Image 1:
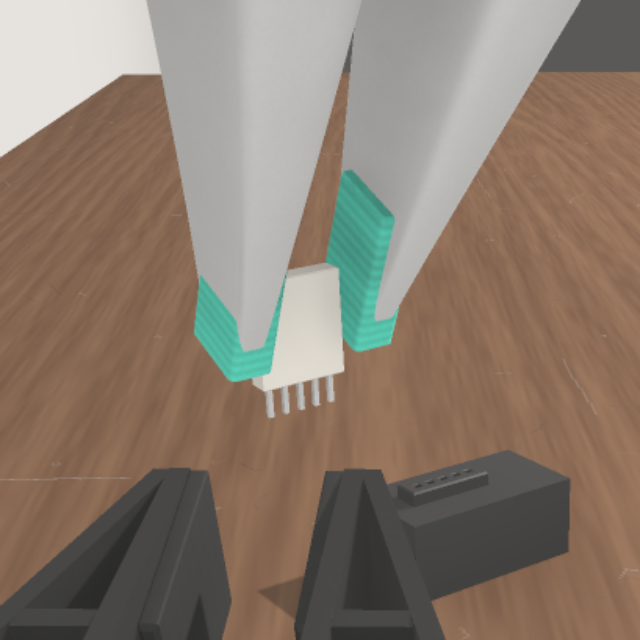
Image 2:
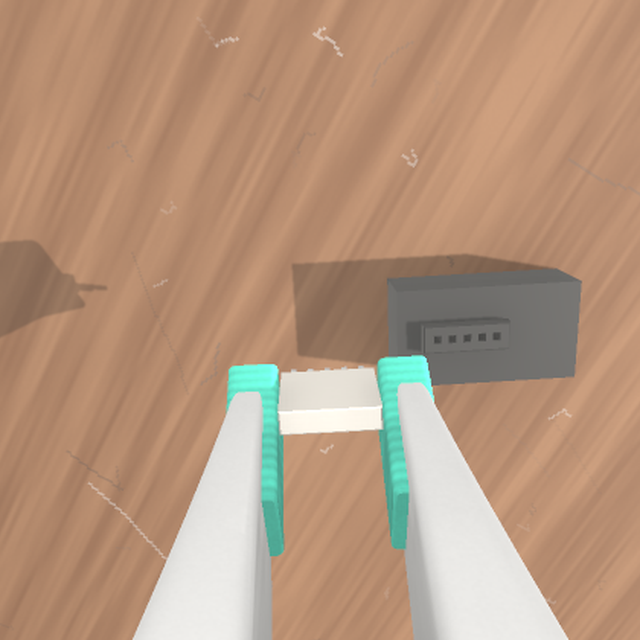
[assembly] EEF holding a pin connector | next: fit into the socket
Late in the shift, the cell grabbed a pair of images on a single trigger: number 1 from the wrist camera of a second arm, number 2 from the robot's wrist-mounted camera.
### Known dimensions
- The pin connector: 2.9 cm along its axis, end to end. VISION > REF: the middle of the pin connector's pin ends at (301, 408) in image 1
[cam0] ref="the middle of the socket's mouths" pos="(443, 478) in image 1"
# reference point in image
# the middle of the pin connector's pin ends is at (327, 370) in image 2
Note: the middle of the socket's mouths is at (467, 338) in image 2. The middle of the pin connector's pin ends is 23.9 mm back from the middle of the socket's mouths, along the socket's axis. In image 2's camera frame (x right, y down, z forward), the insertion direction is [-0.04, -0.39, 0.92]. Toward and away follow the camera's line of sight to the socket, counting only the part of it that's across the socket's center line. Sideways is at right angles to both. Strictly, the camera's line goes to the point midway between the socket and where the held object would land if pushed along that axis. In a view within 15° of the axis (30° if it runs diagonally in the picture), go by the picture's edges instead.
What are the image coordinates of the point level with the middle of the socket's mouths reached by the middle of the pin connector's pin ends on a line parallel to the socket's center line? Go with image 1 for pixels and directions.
(309, 515)
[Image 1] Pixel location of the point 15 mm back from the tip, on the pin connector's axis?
(296, 339)
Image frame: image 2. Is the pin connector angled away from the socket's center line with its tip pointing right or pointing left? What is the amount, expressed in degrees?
3° right
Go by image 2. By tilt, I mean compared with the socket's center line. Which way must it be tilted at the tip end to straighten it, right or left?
left
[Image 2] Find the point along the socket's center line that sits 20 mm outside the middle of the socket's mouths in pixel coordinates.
(486, 360)
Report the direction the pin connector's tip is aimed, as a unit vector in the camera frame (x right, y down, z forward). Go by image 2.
[-0.01, -0.43, 0.90]
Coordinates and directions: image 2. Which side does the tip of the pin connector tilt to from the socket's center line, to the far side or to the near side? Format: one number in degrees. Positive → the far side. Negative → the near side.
-2
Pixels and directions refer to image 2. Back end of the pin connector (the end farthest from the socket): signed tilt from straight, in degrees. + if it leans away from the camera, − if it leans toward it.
2°
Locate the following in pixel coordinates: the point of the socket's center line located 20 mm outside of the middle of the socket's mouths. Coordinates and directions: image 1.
(441, 394)
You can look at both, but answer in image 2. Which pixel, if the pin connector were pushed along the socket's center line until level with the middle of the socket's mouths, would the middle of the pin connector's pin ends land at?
(322, 342)
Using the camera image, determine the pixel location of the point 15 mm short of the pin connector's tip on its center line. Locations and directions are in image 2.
(328, 394)
